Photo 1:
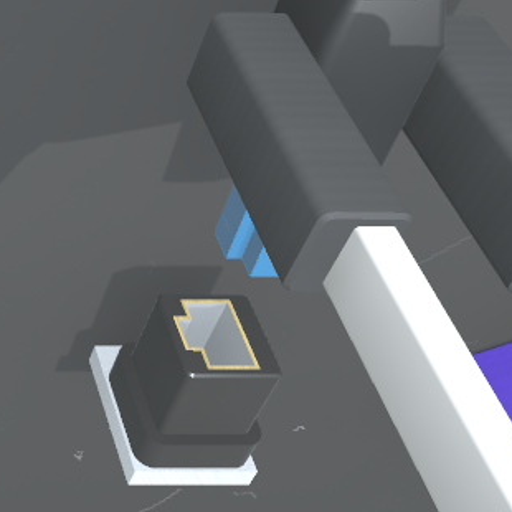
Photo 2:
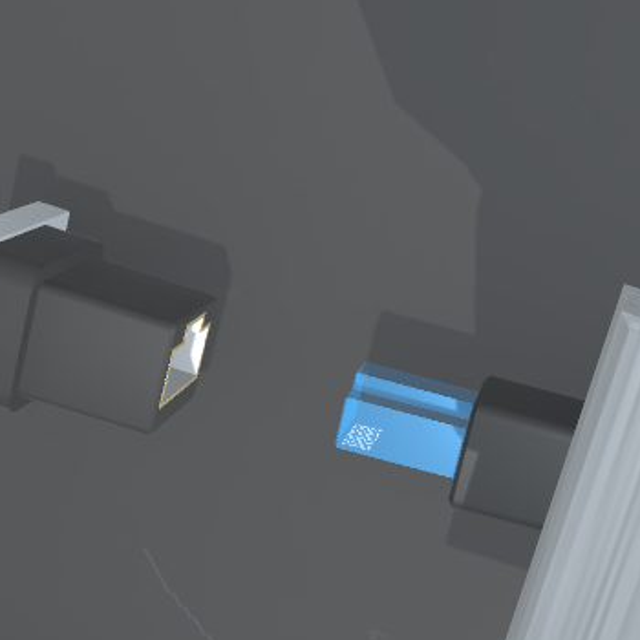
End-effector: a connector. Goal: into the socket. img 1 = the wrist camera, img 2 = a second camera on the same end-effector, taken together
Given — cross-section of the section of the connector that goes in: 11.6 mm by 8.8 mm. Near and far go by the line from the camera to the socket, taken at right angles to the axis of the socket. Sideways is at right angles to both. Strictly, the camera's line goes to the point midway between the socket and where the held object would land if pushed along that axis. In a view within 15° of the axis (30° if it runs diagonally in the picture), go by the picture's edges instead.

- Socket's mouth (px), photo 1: [219, 333]
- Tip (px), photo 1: [258, 245]
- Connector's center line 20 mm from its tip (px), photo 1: [302, 146]
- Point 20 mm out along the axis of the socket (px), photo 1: [263, 249]
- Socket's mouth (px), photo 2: [185, 364]
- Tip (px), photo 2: [350, 407]
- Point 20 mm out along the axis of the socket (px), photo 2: [341, 412]
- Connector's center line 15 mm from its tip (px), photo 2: [467, 438]
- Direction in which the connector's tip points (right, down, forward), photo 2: [-0.96, -0.26, -0.07]
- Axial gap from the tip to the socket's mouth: 21 mm
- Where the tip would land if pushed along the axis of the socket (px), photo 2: [187, 356]
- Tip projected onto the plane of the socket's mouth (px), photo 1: [212, 333]

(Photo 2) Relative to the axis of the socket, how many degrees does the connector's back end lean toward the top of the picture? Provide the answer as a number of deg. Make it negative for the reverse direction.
2

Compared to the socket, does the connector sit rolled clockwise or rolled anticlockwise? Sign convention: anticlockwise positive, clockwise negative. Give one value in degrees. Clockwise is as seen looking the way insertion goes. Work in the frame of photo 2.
-1

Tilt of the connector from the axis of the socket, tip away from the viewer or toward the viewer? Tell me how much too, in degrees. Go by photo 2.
1° away

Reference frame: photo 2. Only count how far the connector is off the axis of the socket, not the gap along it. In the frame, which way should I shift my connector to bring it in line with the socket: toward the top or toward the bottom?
bottom

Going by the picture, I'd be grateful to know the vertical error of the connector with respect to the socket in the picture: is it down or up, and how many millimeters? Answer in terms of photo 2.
Up, 1 mm
